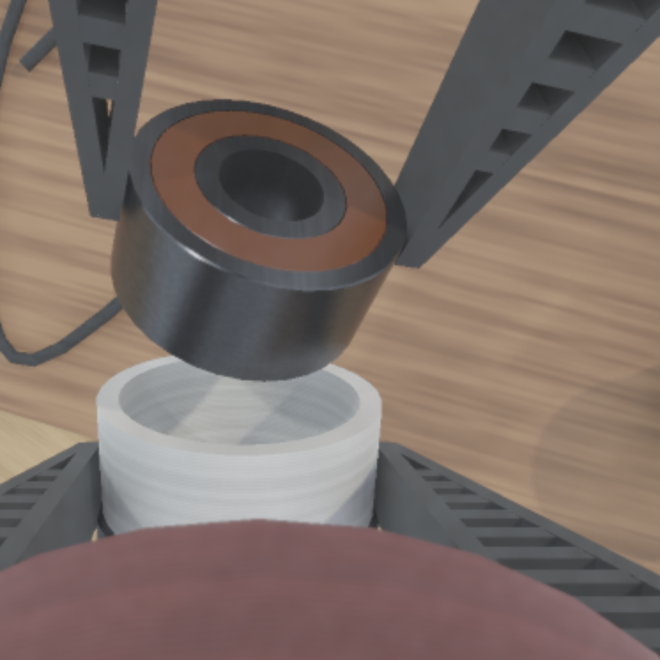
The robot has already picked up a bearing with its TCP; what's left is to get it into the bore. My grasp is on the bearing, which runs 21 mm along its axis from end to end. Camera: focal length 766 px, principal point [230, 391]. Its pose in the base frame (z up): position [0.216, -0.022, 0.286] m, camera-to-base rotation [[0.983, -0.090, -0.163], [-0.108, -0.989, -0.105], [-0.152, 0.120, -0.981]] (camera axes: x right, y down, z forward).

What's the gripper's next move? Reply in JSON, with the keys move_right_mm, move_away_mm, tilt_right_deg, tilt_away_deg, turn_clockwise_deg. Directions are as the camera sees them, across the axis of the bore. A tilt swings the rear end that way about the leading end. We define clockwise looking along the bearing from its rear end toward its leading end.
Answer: {"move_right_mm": 0.4, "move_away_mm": 3.0, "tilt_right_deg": -14, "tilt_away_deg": 31, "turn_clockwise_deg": 0}
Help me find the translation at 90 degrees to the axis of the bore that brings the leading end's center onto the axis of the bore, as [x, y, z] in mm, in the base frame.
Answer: [0.1, 0.7, -2.9]
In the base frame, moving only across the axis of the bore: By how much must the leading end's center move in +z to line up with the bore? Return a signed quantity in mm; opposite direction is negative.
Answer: -2.9
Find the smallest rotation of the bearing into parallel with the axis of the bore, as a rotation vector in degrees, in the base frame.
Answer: [-28, 0, 18]
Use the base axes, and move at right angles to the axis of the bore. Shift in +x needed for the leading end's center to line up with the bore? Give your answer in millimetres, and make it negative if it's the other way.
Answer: 0.1
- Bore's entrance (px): [239, 394]
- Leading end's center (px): [238, 280]
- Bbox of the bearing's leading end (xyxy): [110, 196, 358, 381]
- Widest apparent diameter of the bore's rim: 241 px
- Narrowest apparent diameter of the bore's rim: 88 px
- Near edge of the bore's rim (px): [238, 444]
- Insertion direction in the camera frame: [-0.01, 0.93, 0.36]
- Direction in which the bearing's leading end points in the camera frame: [-0.24, 0.60, 0.77]
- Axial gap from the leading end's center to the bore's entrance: 23.1 mm
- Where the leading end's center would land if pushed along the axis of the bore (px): [236, 399]
